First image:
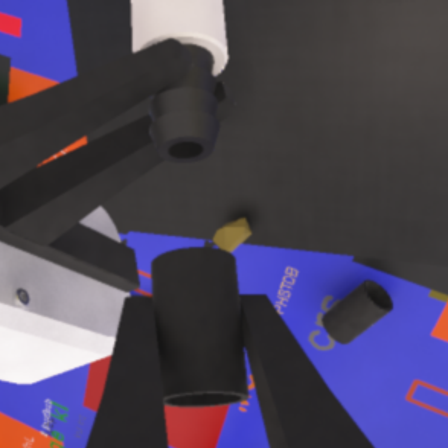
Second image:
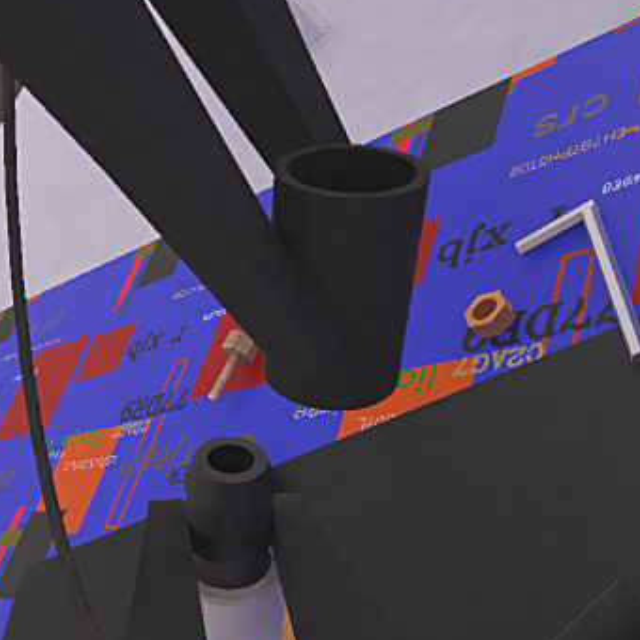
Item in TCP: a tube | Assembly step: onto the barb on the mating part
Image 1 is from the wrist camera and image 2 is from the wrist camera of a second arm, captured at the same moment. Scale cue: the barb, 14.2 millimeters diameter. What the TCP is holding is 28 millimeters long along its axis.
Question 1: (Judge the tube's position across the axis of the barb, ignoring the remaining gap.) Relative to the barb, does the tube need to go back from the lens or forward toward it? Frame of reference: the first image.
Forward toward the lens, 13.4 mm.
